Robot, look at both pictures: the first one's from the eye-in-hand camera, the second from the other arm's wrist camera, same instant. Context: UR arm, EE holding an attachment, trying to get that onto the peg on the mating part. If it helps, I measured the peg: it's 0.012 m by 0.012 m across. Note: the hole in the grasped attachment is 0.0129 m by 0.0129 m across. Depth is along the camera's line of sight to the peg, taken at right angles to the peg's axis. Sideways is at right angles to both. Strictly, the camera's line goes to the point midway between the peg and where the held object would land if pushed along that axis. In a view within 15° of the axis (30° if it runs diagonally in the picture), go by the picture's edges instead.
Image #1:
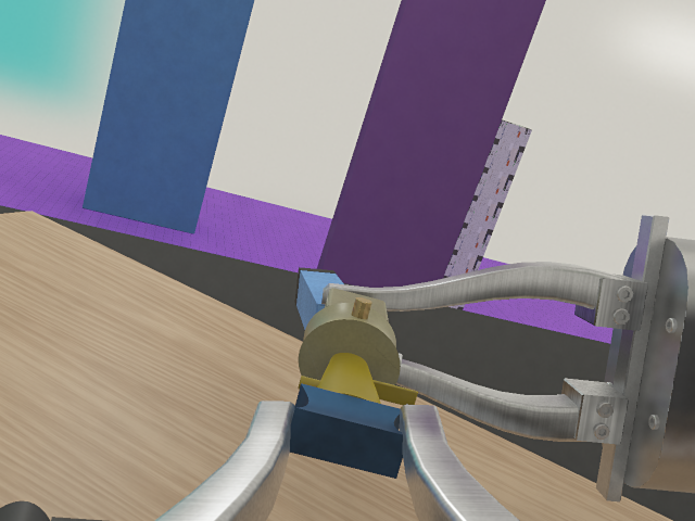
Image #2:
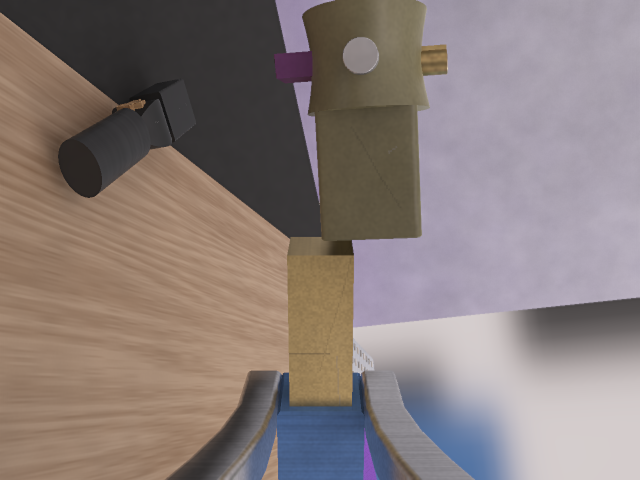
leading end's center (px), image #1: x=350, y=321
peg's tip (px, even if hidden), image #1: x=350, y=351
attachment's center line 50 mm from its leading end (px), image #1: x=348, y=377
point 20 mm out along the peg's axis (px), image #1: x=360, y=370
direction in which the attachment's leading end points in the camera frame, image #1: [0.01, -0.17, 0.99]
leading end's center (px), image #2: x=373, y=233
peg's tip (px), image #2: x=320, y=245
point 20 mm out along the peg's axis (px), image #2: x=320, y=138
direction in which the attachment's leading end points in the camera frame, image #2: [0.05, 0.99, 0.12]
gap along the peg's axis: 2 mm
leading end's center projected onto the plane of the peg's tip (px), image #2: x=373, y=243
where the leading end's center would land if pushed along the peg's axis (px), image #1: x=349, y=319
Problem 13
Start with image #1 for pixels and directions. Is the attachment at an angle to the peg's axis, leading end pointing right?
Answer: yes
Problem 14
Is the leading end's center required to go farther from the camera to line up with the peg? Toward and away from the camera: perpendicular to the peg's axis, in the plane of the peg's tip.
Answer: yes
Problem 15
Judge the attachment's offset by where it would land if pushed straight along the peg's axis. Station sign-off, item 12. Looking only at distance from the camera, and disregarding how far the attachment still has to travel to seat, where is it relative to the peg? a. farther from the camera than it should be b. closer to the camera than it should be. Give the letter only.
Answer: b
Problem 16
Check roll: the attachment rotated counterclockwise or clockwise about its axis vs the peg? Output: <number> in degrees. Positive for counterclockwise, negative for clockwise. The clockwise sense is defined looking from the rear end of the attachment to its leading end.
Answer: -8
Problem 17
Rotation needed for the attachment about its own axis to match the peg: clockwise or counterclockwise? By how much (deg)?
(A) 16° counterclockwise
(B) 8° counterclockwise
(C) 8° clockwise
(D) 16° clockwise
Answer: B
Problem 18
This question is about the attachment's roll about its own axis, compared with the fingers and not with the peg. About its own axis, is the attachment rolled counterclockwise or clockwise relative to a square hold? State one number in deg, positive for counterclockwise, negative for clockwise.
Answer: -13
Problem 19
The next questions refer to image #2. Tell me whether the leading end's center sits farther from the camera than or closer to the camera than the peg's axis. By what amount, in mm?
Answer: farther, 2 mm
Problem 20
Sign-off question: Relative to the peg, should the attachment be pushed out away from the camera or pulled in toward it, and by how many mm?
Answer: In toward the camera, 2 mm
